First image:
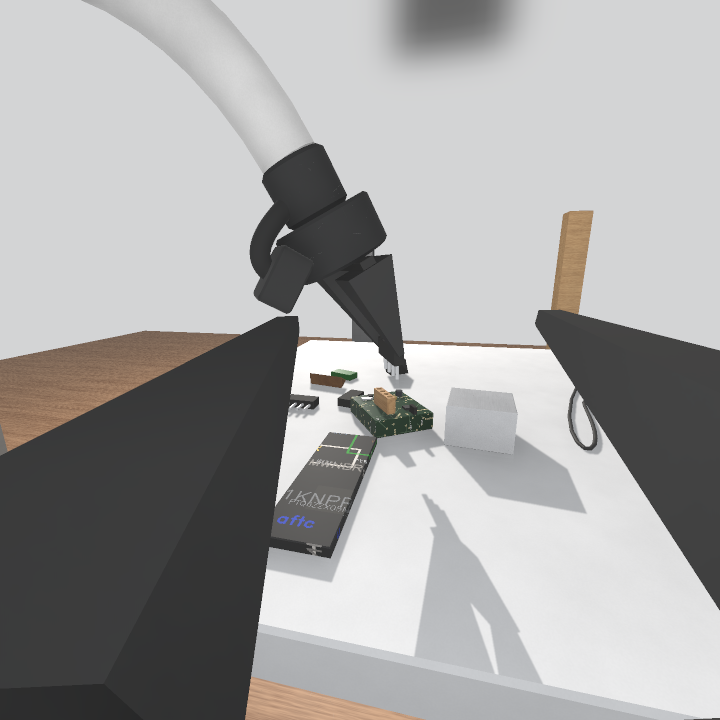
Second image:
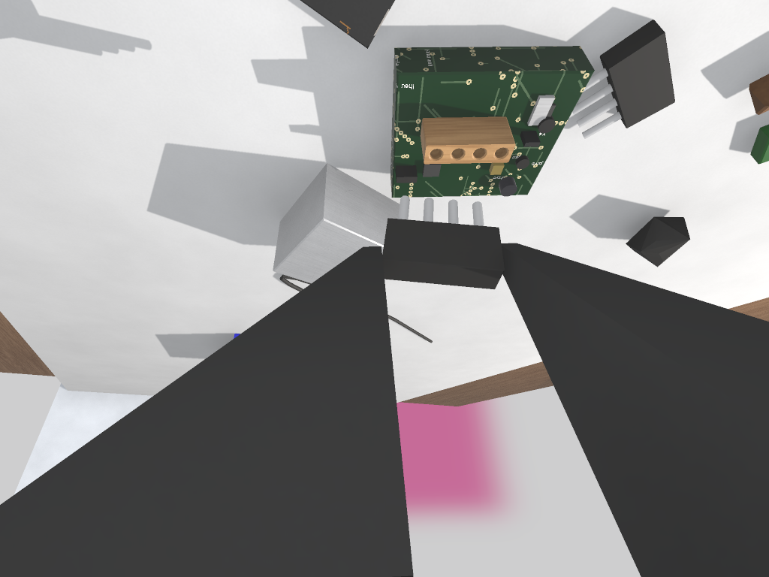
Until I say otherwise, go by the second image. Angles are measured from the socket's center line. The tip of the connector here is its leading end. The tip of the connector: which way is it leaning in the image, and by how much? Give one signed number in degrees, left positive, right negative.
-5°
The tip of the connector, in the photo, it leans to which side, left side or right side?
right
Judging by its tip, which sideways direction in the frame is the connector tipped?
Right
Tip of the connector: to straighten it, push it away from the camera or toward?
Toward
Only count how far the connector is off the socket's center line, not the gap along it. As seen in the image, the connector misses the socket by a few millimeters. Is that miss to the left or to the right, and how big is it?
To the left, 12.2 mm
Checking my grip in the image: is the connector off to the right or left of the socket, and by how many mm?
Left, 12.2 mm
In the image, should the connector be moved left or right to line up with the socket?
Right
